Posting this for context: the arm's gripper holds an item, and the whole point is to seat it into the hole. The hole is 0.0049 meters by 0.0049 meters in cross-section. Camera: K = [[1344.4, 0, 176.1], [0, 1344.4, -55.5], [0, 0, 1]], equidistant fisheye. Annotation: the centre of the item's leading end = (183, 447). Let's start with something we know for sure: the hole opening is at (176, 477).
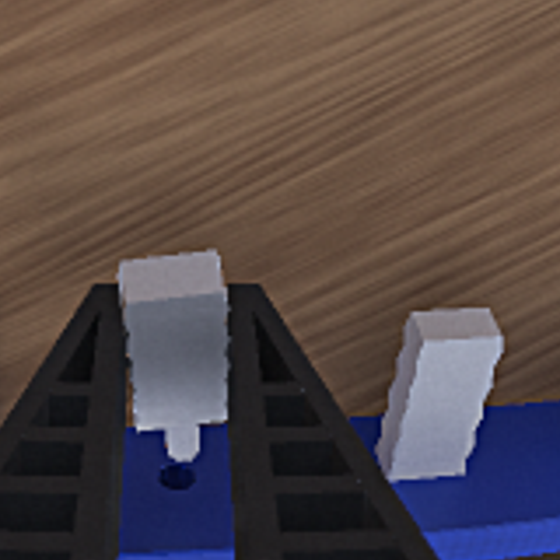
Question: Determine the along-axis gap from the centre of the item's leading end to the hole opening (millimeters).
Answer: 8.6
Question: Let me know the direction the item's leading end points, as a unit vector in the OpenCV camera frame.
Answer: [0.04, 0.79, 0.61]
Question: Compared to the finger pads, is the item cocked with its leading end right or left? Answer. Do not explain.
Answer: right
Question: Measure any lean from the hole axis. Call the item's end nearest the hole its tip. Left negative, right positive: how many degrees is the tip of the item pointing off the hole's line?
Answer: 5°
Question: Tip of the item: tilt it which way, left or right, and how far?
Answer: 5° to the left
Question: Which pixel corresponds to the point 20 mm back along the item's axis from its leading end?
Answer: (177, 364)
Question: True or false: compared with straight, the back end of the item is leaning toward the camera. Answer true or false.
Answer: true
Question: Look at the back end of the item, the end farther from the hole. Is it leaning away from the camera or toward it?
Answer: Toward it
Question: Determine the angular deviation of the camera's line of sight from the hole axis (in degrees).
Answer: 43
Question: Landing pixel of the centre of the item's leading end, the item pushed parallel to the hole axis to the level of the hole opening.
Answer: (178, 489)
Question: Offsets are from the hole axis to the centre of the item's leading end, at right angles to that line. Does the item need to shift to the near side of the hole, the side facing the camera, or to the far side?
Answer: far
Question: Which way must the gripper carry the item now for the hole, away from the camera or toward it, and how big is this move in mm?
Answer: Away from the camera, 2.4 mm.
